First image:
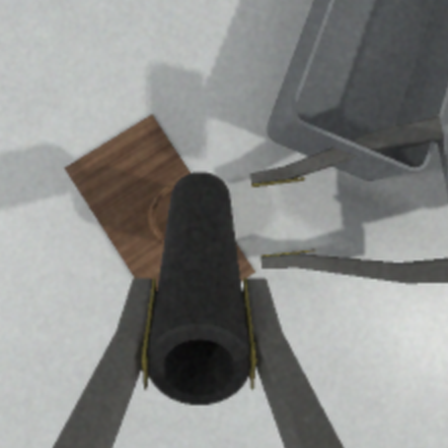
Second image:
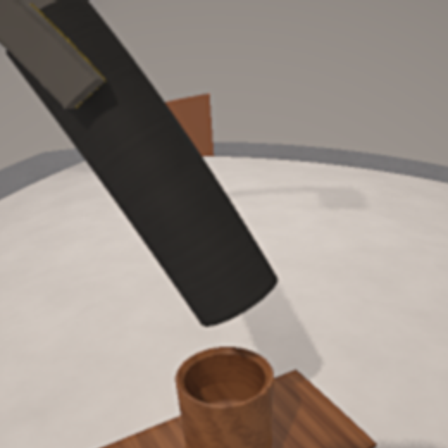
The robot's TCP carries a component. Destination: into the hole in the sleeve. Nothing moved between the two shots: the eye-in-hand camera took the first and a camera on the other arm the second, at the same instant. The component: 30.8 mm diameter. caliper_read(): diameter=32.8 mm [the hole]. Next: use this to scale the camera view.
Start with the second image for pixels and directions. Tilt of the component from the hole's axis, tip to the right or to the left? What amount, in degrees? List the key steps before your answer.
Tip at (238, 299)
50 mm back along its center line: (155, 175)
If it were straight, that would be at (231, 153)
The difference has a component of 79.2 px to the left
At about 3.34 px/mm, that's 79.2 / 3.34 = 23.7 mm
Its back end leans asin(23.7 / 50) = 28° that way, so its tip points to the right
Final answer: Right, 28 deg
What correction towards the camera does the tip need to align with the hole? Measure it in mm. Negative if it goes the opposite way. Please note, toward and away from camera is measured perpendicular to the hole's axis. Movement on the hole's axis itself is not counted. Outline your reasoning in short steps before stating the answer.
Tip at (238, 299), hole at (224, 373)
Gap along the axis ≈ 36.4 mm
Pushed straight in, it lands at (241, 382)
Its miss has a component of 9.5 px nearer to the camera
Scale that way ≈ 1.6 px/mm
Offset = 9.5 / 1.6 = 5.9 mm
Final answer: -5.9
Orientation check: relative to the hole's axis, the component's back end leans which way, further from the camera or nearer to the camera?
Further
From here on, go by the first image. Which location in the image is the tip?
(200, 199)
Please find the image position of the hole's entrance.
(183, 215)
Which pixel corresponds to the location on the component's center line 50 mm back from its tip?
(200, 251)
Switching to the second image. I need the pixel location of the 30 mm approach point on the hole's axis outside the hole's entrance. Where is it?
(220, 308)
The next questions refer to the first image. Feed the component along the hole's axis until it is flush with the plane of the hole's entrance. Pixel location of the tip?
(192, 203)
